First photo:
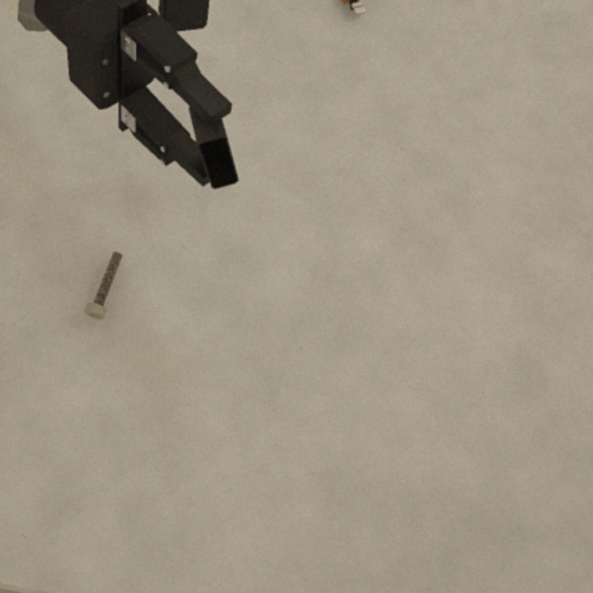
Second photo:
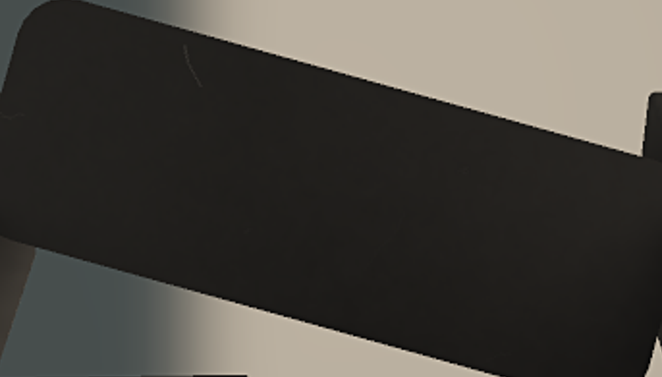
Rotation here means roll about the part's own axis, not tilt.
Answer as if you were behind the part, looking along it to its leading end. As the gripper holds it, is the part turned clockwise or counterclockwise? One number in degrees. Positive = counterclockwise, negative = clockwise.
-16
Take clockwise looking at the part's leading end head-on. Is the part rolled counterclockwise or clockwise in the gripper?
counterclockwise
